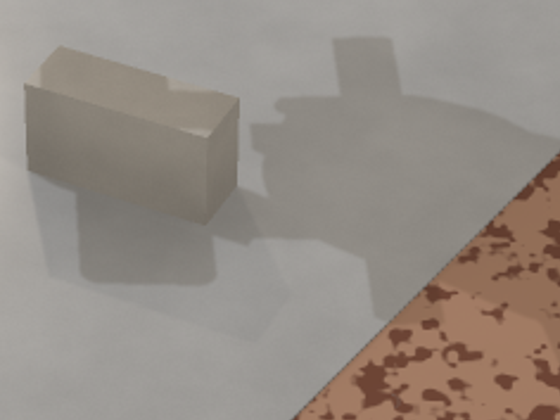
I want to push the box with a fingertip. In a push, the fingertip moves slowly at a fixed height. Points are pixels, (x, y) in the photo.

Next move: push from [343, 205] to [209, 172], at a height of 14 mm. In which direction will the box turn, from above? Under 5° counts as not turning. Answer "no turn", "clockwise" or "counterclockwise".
no turn
